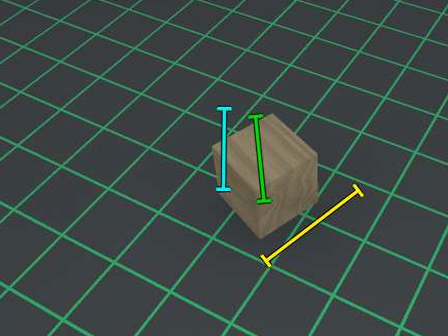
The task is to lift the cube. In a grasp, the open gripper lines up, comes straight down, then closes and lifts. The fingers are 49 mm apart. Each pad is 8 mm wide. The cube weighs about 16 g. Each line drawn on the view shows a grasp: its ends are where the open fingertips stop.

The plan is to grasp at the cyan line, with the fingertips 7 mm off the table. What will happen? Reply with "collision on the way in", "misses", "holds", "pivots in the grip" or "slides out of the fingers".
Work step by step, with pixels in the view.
Open fingertips: (224, 108) and (223, 189)
Way in: a finger hits the cube at (218, 153).
Answer: collision on the way in
